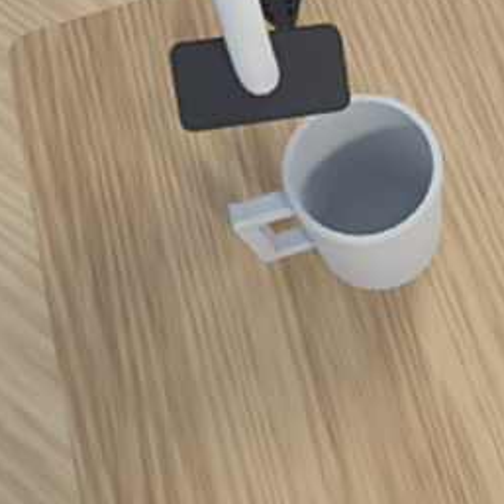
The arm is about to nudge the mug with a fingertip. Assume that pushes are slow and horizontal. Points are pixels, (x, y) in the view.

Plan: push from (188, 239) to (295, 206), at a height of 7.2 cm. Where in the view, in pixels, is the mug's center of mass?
(360, 207)

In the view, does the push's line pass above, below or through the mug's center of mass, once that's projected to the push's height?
Through it

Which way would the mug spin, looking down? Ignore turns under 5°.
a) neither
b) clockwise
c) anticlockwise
a
